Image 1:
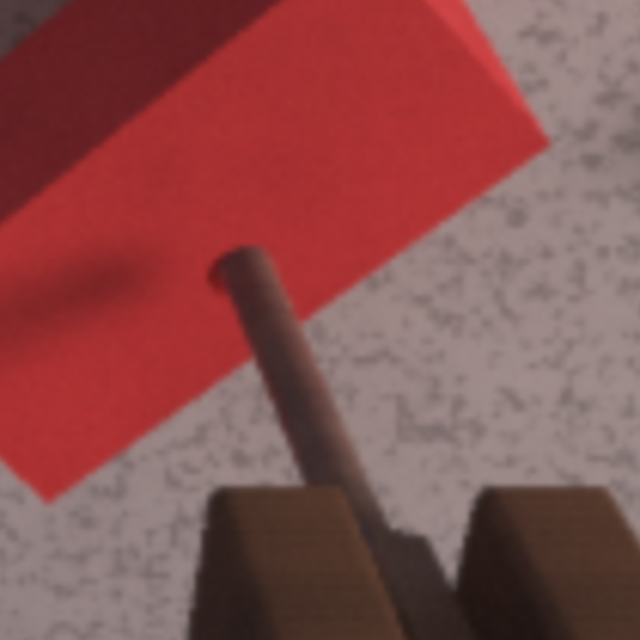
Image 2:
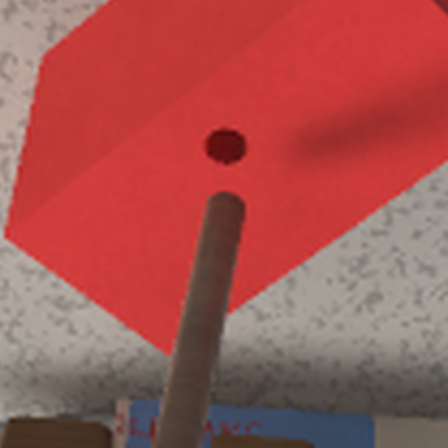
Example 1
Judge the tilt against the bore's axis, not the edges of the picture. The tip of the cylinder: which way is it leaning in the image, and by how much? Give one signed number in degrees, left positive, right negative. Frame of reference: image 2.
-5°

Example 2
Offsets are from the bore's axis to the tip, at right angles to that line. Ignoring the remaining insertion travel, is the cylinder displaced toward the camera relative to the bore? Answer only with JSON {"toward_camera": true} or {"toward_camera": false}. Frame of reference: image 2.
{"toward_camera": false}

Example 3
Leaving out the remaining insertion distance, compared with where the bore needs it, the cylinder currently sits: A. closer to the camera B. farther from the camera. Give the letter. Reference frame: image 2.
B

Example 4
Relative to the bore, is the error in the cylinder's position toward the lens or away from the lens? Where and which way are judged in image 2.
Away from the lens
